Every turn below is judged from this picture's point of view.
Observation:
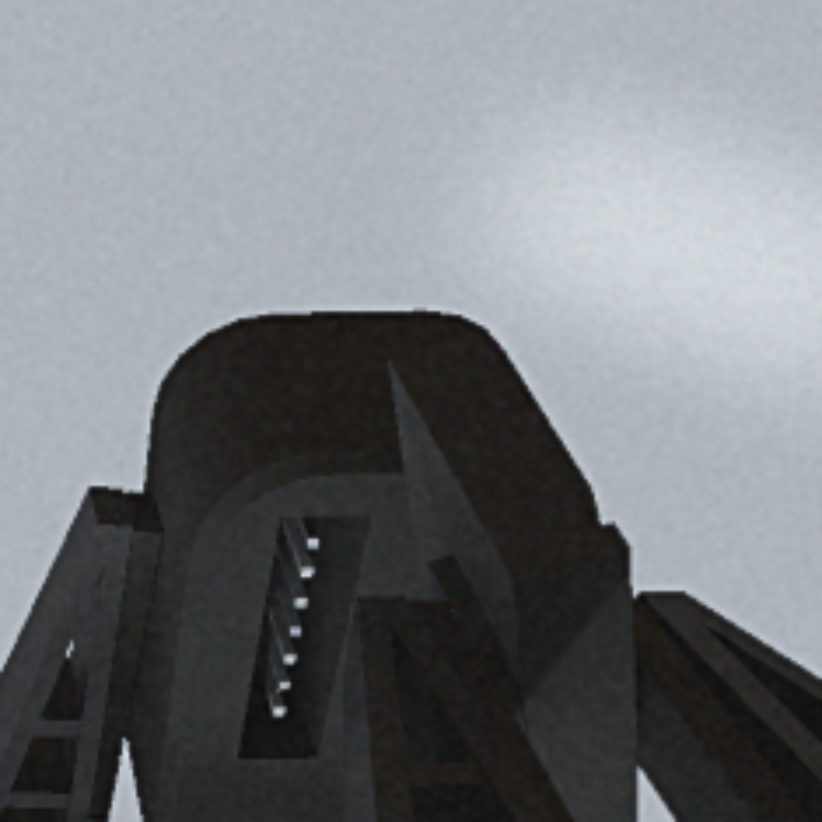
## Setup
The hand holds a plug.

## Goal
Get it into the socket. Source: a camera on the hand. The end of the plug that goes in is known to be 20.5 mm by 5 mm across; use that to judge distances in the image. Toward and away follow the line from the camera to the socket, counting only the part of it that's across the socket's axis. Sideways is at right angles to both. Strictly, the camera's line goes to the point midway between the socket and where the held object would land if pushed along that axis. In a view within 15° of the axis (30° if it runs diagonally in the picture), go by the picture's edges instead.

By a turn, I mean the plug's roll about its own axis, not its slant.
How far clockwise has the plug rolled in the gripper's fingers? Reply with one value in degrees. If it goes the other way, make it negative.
-18

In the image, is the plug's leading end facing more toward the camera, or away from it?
Away

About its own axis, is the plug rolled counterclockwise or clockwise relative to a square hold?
Counterclockwise
